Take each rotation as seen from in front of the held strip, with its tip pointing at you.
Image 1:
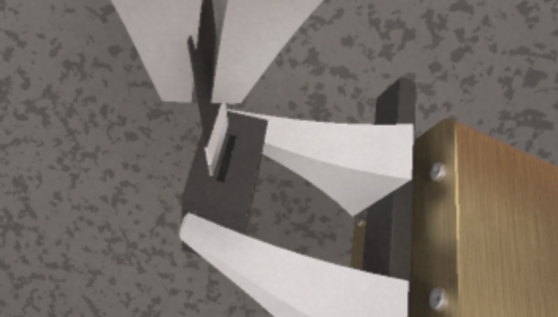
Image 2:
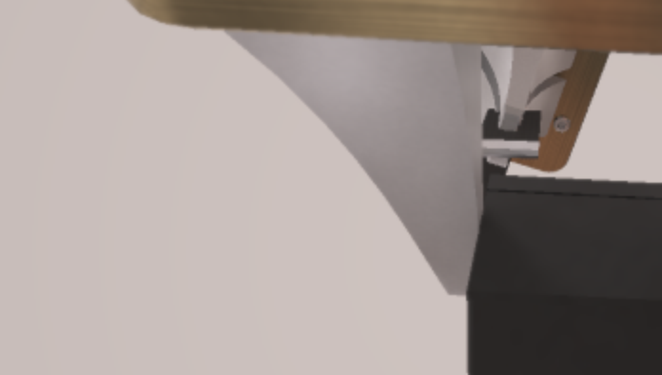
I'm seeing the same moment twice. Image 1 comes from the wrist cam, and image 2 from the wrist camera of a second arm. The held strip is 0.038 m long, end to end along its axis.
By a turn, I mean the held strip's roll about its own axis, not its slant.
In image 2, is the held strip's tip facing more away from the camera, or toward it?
Toward

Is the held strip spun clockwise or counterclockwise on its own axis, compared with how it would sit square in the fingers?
Counterclockwise

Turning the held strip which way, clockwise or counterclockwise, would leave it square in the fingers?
Clockwise
